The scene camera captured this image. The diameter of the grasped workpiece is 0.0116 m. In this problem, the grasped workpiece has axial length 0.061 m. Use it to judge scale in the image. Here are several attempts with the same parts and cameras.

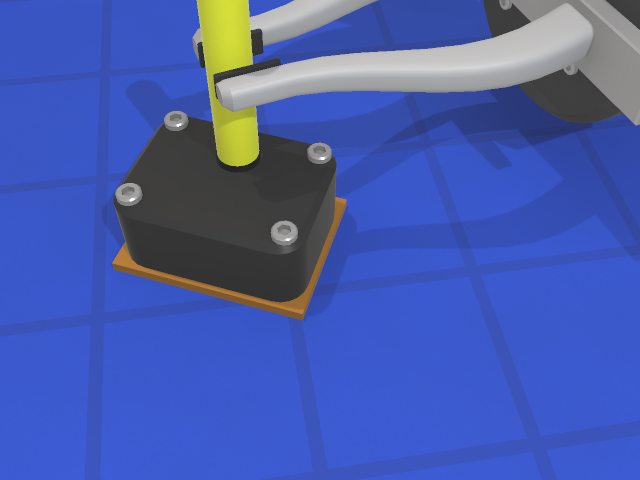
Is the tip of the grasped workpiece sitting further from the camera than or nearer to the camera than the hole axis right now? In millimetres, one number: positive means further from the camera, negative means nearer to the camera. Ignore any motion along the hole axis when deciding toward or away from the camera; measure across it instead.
0.0
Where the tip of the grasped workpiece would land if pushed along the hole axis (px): (238, 155)
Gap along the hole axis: 0.2 mm

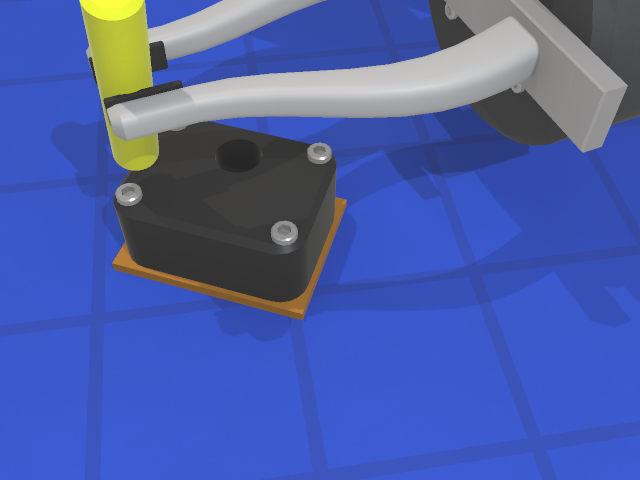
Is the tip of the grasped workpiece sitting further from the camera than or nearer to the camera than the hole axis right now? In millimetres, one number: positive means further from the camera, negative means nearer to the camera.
-4.9
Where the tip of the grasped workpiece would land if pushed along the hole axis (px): (143, 183)
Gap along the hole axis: 11.2 mm

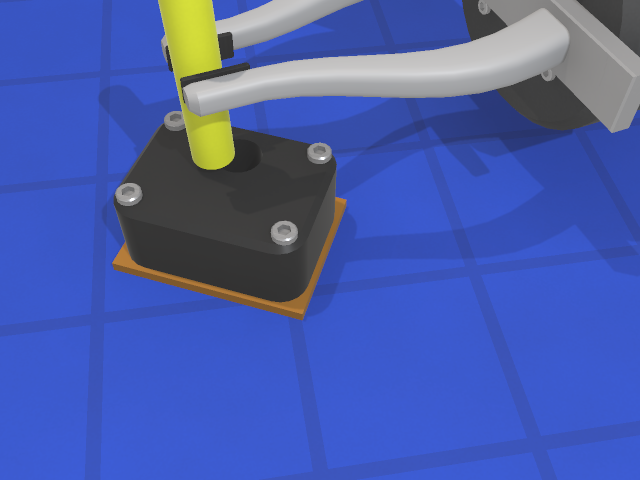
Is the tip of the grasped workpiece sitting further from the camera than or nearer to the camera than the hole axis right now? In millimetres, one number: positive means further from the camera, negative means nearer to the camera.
-2.1
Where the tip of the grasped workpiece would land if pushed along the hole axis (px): (215, 163)
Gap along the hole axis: 2.1 mm

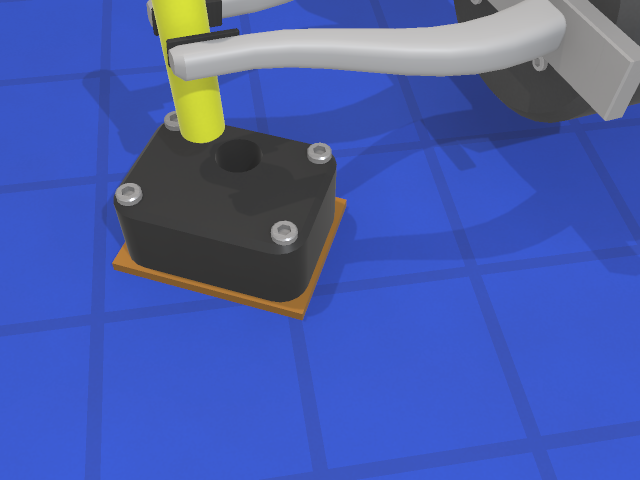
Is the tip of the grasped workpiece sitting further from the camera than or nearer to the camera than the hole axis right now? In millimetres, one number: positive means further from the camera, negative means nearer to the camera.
-2.5
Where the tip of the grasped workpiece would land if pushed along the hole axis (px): (208, 165)
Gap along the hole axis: 12.3 mm

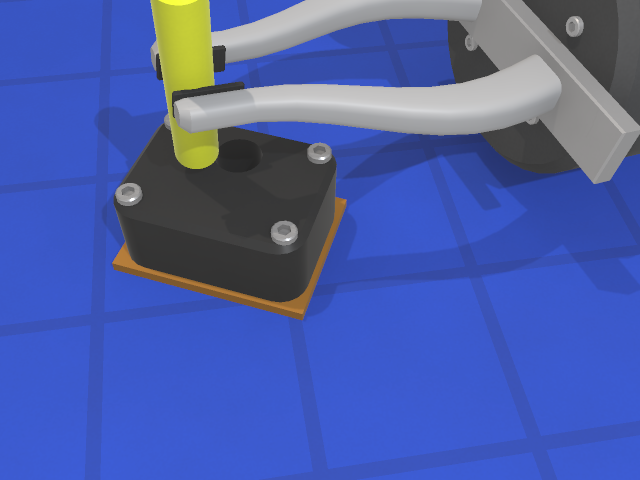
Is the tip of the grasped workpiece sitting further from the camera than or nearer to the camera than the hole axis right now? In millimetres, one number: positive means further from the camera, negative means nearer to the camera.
-3.0
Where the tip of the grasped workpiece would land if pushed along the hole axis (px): (199, 167)
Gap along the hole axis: 5.4 mm

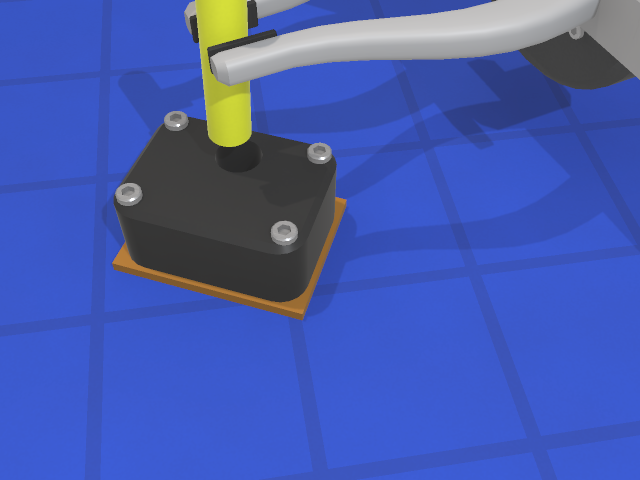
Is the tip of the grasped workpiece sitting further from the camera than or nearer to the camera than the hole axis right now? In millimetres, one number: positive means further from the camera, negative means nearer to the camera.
-0.5
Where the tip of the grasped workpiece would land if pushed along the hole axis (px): (232, 157)
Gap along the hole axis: 8.0 mm

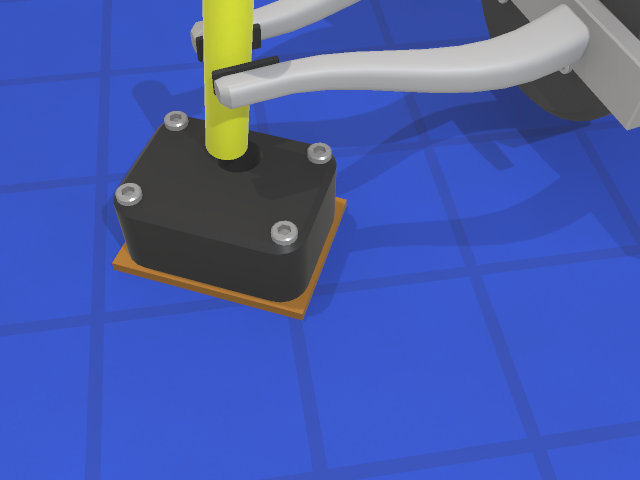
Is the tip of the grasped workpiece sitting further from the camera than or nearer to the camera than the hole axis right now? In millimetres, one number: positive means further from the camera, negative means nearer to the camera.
2.8
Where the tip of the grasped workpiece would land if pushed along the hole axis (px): (226, 149)
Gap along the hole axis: 0.6 mm
